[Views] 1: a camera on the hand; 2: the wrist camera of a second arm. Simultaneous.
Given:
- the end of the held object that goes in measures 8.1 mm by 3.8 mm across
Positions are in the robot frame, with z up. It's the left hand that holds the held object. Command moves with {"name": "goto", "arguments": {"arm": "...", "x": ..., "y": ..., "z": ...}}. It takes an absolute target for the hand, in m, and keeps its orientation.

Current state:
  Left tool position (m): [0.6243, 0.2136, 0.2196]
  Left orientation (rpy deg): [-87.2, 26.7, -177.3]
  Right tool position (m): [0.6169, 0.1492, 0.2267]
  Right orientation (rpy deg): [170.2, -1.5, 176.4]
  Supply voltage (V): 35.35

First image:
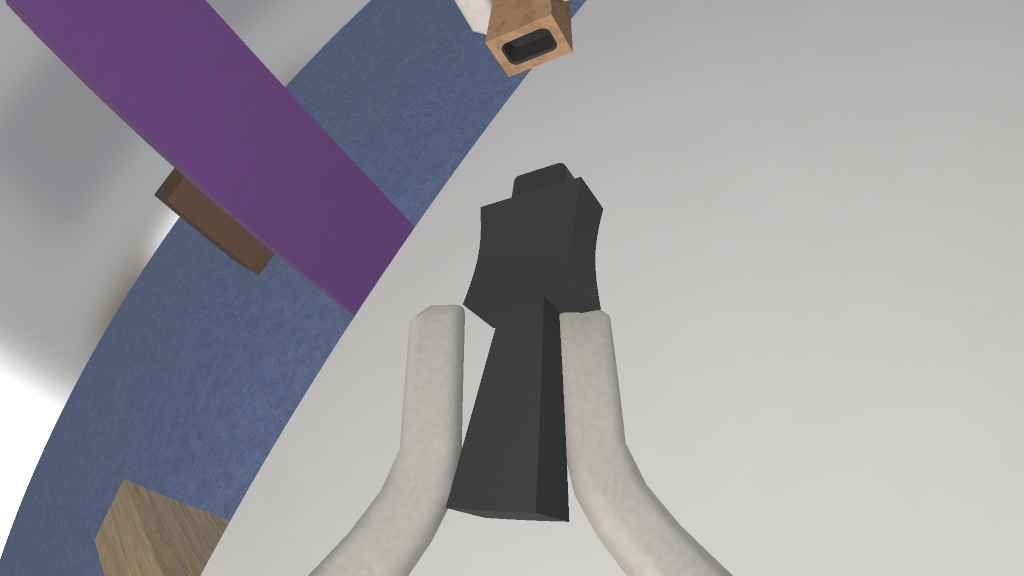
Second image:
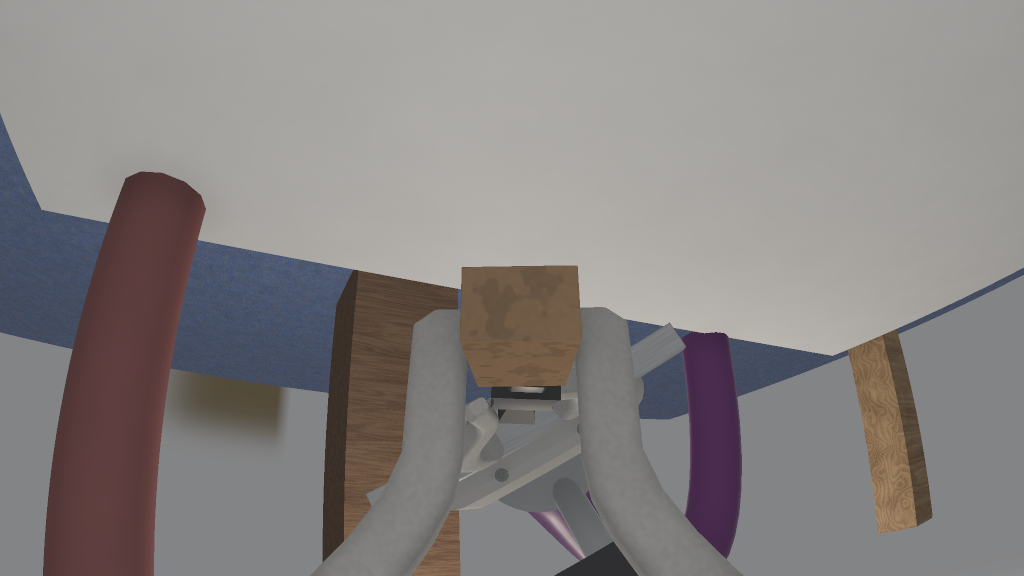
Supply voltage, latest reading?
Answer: 35.35 V
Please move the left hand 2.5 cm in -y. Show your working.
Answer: Now at [0.6243, 0.2136, 0.2196]
Move by [0.0000, -0.0250, 0.0000]
x: 0.6243 + 0.0000 = 0.6243
y: 0.2136 - 0.0250 = 0.1886
z: 0.2196 + 0.0000 = 0.2196
Final answer: {"name": "goto", "arguments": {"arm": "left", "x": 0.6243, "y": 0.1886, "z": 0.2196}}
